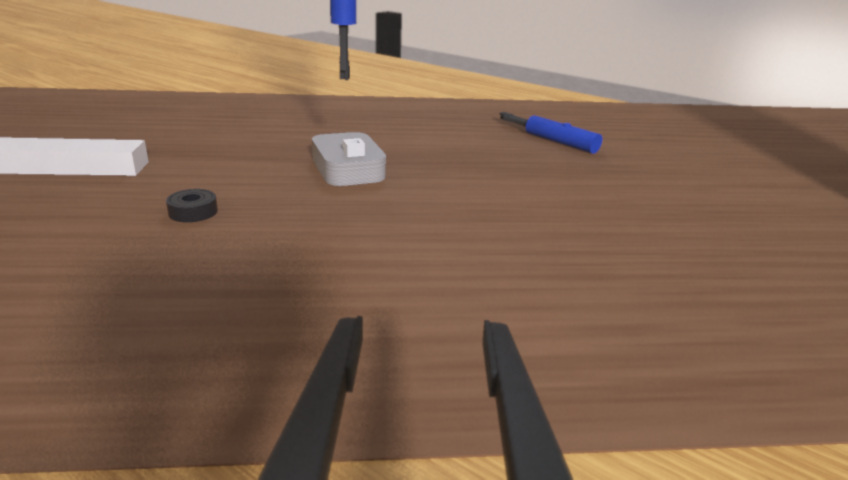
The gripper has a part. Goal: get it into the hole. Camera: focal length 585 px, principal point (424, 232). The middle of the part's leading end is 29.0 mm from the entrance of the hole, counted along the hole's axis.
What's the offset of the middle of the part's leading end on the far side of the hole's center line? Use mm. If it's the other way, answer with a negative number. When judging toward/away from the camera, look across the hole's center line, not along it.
2

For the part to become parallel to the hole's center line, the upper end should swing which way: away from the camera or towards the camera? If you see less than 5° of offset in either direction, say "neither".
neither

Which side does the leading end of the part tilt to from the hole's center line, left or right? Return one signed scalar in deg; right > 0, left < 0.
0

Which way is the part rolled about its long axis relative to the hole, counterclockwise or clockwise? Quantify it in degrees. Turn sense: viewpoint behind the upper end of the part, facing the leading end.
Unclear from this view: probably between 48° clockwise and 2° counterclockwise. I'd look again from closer, or from another side.
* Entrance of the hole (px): (353, 141)
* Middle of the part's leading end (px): (344, 79)
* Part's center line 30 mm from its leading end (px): (343, 9)
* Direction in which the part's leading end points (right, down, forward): [-0.05, 0.89, 0.46]
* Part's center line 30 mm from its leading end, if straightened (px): (343, 9)
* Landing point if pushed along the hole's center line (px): (345, 140)
